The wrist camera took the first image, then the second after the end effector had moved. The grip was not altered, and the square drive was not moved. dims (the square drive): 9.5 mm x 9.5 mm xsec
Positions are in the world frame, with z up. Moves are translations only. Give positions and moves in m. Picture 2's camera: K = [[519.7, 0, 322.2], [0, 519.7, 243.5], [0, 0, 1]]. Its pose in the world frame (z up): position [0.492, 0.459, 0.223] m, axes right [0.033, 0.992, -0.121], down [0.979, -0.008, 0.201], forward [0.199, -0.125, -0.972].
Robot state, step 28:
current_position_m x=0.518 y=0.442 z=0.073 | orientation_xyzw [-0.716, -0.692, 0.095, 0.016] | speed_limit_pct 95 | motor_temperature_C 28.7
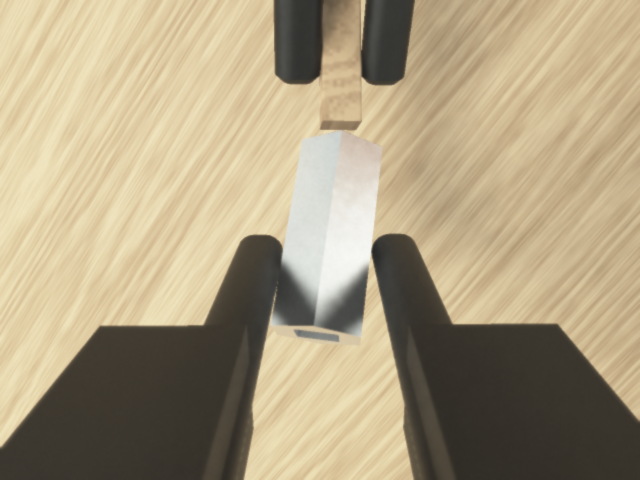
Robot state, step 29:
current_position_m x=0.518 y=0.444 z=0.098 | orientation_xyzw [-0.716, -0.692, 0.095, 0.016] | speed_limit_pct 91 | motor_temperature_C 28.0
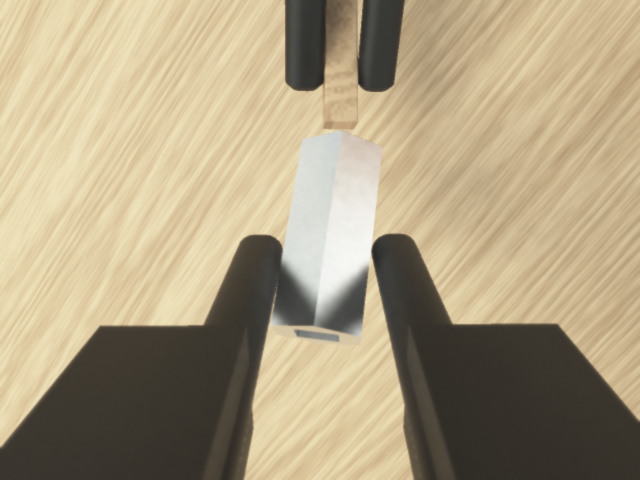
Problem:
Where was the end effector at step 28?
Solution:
x=0.518 y=0.442 z=0.073
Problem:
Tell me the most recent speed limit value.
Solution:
91%
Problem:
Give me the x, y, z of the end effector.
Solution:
x=0.518 y=0.444 z=0.098
